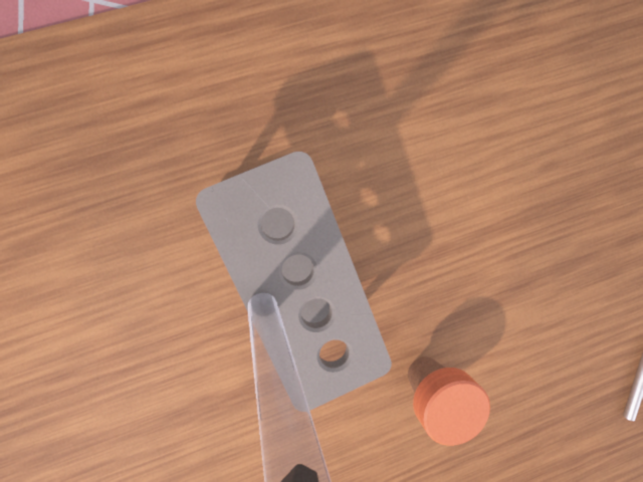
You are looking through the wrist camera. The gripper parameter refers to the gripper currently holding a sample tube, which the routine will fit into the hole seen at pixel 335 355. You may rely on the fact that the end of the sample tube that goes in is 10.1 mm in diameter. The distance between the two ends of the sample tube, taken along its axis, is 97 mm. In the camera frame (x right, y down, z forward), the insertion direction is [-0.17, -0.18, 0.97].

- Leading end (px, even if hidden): (262, 305)
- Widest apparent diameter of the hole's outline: 31 px
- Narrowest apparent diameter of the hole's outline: 27 px
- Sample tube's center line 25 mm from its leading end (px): (269, 340)
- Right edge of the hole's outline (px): (349, 351)
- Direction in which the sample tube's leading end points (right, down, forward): [-0.23, -0.22, 0.95]
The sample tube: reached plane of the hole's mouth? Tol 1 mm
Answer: Yes
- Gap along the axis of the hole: 1 mm
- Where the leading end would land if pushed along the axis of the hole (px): (262, 304)
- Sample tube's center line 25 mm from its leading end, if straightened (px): (263, 337)
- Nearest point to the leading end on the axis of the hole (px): (335, 356)
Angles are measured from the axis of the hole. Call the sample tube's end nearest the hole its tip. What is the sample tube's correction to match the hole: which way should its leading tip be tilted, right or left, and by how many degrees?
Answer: Right, 3 degrees
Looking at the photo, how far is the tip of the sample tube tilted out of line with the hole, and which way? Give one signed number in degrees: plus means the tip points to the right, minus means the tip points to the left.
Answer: -3°
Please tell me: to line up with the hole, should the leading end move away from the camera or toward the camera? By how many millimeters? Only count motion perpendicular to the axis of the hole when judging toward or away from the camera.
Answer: 26 mm away
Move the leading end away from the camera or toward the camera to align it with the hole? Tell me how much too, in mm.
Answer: 26 mm away
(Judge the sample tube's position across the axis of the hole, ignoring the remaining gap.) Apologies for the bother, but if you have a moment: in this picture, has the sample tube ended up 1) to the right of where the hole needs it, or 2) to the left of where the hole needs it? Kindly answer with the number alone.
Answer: 2
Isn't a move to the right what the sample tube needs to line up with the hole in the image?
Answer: Yes
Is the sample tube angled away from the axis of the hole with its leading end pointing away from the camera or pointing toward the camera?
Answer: Toward
